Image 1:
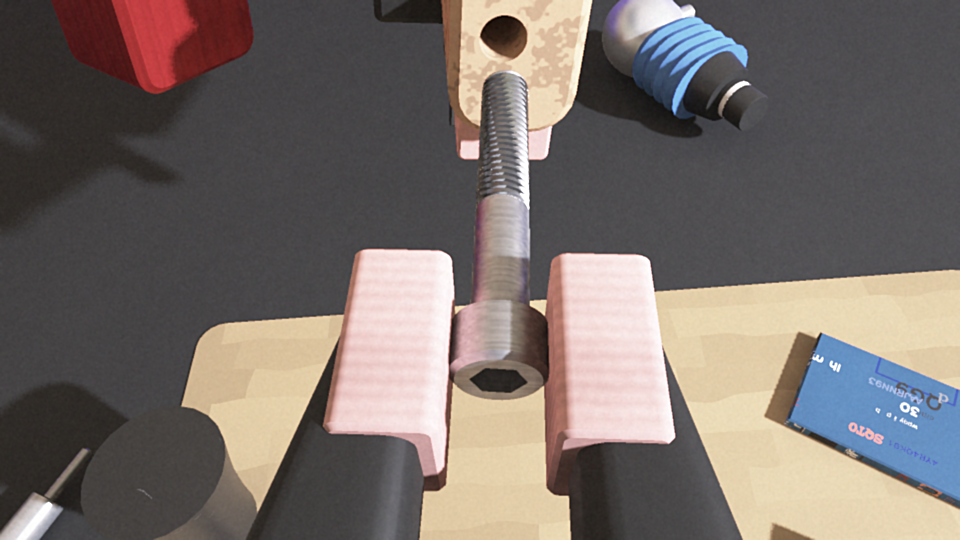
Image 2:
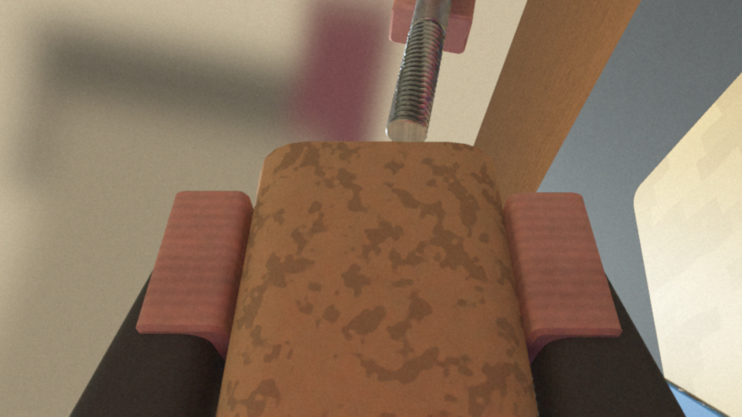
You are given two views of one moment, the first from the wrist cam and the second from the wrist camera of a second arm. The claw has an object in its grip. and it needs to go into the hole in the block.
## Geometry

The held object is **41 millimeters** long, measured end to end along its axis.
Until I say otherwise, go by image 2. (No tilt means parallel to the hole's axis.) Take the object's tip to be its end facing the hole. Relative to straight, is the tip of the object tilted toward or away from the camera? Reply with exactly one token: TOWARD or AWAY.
AWAY
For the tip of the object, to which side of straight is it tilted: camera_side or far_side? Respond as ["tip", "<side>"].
["tip", "far_side"]
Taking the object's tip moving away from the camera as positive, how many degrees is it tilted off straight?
5.1°
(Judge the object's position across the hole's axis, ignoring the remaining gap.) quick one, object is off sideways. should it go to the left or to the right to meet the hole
to the left
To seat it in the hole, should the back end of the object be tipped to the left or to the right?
left
